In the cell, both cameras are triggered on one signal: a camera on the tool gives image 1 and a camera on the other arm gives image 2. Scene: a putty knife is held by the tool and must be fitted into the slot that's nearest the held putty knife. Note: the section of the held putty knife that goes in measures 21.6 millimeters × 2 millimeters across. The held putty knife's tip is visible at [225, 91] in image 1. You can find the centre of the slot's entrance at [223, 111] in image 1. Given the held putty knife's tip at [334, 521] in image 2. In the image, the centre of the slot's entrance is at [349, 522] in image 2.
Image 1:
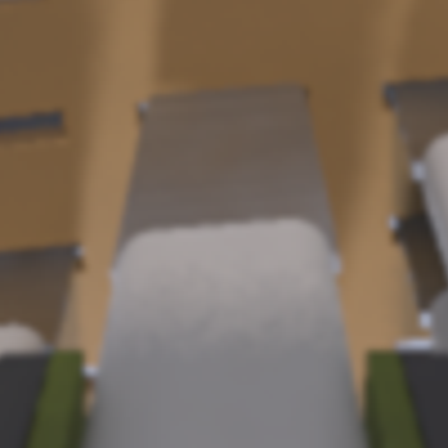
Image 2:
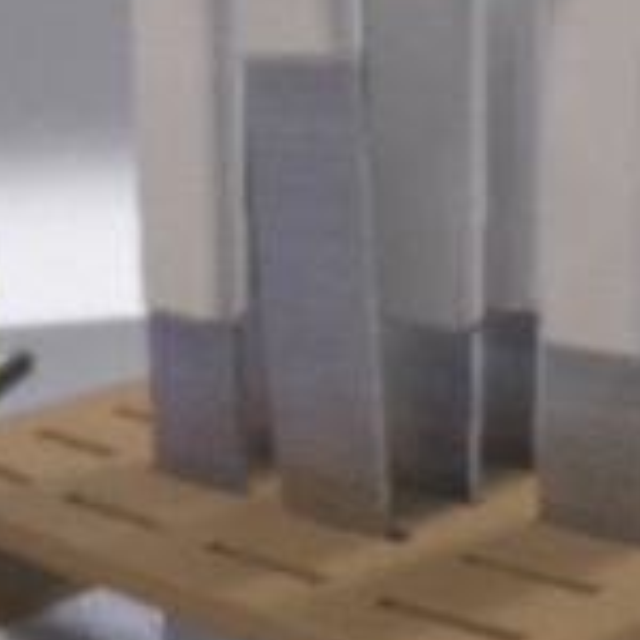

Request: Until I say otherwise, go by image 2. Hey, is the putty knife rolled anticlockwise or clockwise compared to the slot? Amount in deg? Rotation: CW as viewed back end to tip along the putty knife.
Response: 0°
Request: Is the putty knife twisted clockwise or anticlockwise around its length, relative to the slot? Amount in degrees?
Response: 0°
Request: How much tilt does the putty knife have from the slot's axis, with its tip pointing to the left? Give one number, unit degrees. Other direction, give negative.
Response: -3
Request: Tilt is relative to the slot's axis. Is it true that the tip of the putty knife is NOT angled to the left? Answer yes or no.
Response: yes
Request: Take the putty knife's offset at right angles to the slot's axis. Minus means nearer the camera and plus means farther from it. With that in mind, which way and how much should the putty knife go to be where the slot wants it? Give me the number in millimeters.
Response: +2.1 mm
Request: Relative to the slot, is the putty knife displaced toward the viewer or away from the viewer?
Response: Toward the viewer
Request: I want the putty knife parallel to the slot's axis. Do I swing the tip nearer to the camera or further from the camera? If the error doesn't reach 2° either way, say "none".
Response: Nearer
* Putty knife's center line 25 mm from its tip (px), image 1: [225, 137]
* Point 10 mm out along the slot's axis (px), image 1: [222, 134]
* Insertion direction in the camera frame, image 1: [0.00, -0.51, 0.86]
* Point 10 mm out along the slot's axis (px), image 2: [348, 465]
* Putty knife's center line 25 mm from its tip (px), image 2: [322, 376]
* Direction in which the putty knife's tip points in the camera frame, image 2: [0.06, 0.96, 0.27]
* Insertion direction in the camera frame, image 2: [0.00, 0.98, 0.21]
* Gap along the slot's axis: 1.1 mm
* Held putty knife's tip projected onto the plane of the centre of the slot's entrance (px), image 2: [334, 527]
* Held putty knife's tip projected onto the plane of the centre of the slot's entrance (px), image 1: [225, 89]
